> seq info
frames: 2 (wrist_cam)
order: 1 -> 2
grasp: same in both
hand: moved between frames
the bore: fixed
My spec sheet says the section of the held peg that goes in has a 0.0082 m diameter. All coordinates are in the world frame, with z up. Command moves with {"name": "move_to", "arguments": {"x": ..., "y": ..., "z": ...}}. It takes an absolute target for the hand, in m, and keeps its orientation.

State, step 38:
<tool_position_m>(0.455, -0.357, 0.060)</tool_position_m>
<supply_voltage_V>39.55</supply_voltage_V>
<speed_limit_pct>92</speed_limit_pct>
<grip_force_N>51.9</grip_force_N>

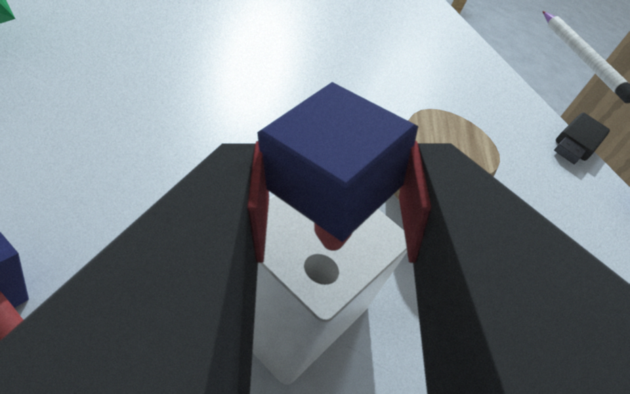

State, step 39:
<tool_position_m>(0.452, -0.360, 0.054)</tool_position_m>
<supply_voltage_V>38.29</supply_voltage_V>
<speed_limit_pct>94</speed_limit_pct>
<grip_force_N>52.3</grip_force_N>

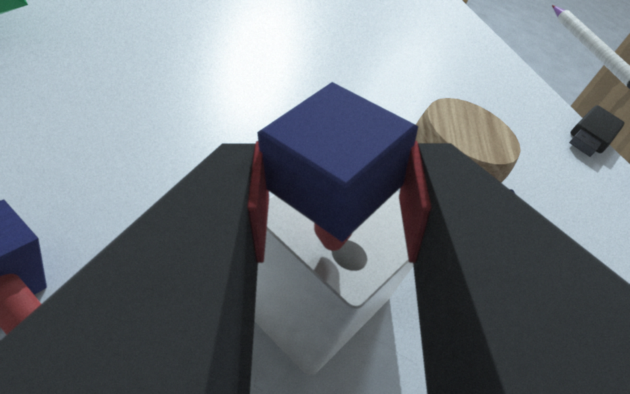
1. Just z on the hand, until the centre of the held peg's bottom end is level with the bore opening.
{"name": "move_to", "arguments": {"x": 0.452, "y": -0.360, "z": 0.051}}
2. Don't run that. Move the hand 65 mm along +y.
{"name": "move_to", "arguments": {"x": 0.452, "y": -0.295, "z": 0.054}}
